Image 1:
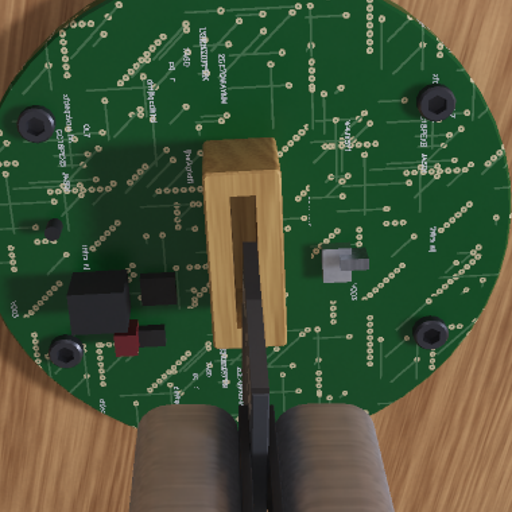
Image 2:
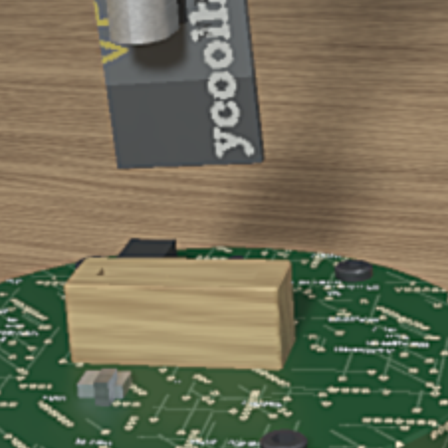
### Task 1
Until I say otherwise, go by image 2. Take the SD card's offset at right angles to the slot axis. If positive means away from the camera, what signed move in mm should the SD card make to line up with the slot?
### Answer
+0.8 mm

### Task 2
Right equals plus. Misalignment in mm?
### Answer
3.4 mm

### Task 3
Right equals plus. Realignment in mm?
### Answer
-3.4 mm

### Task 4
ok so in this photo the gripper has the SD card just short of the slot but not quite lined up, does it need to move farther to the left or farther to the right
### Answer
farther to the left

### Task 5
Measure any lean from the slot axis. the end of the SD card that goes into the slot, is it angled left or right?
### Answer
right

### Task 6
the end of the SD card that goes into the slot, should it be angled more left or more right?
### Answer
left

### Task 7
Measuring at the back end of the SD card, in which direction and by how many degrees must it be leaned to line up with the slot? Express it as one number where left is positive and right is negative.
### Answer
-3°
